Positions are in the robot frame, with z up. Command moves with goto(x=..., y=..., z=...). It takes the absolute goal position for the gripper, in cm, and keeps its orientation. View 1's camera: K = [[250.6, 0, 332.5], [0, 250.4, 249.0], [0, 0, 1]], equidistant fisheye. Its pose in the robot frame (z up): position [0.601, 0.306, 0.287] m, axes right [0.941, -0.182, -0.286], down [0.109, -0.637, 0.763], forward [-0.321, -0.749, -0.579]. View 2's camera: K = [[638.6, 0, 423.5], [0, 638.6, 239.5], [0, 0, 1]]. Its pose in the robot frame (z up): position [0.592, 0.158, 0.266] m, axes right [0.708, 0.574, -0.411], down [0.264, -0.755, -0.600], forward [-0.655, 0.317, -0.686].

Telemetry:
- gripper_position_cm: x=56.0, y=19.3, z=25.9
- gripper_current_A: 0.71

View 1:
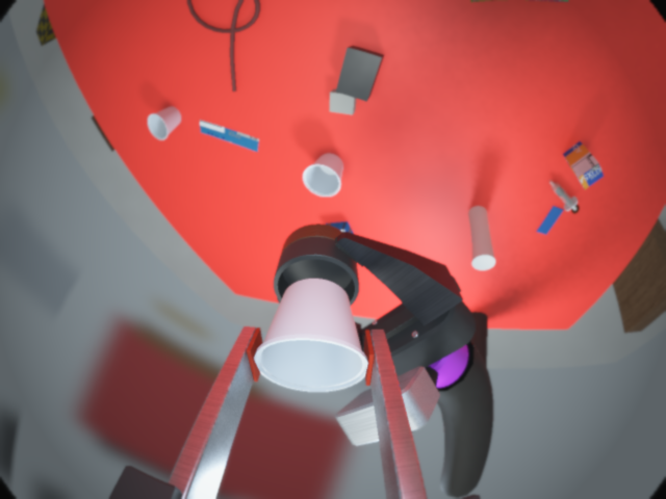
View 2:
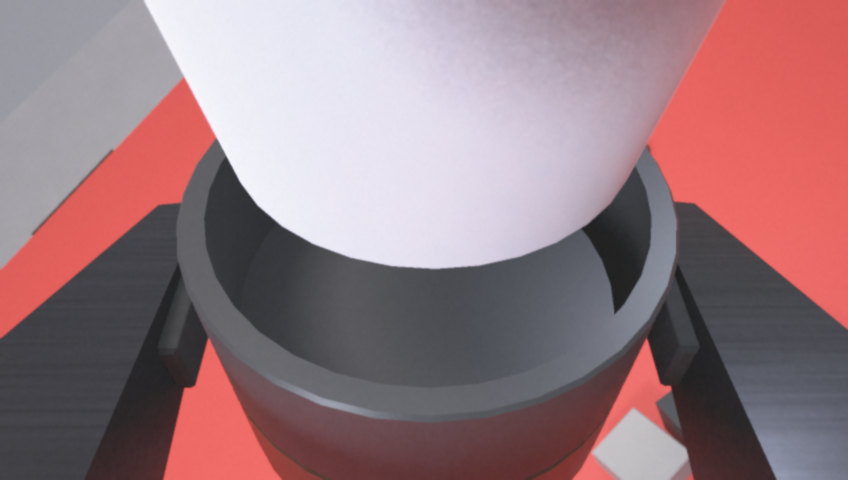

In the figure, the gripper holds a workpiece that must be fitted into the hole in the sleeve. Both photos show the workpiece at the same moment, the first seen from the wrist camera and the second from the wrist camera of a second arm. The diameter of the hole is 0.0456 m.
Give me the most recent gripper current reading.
0.71 A
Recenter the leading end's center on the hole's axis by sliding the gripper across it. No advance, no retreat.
goto(x=55.9, y=19.3, z=25.9)
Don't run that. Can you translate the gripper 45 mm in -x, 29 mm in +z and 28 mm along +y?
goto(x=51.5, y=22.1, z=28.8)
